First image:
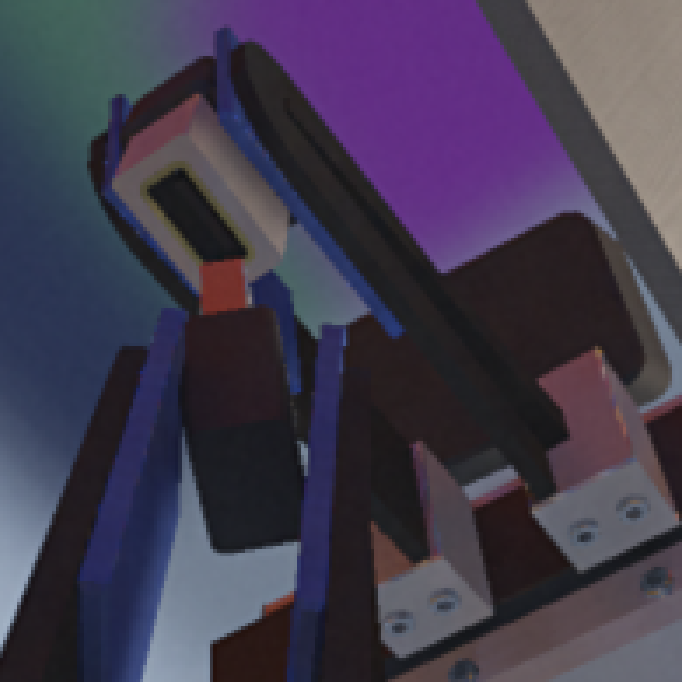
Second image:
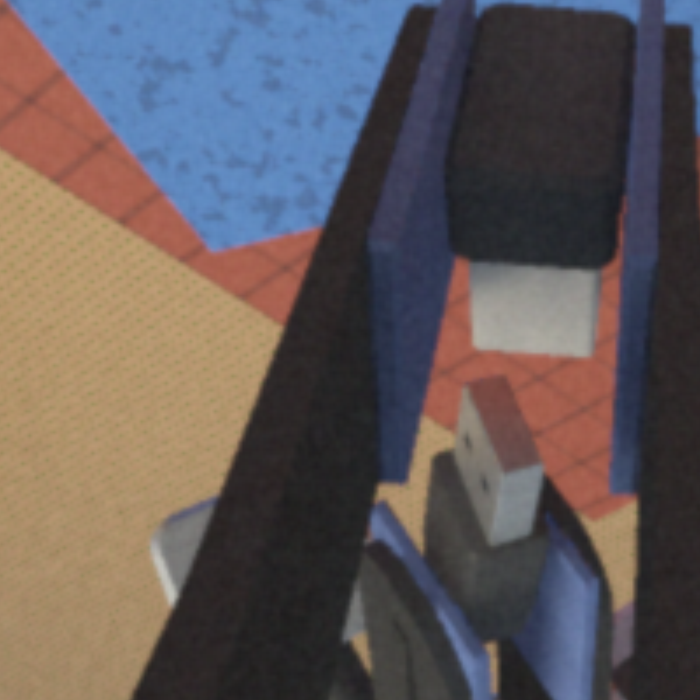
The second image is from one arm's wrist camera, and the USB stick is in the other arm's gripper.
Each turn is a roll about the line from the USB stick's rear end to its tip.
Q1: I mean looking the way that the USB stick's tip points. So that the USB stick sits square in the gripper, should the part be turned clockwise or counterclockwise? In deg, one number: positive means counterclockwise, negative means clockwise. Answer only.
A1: -13
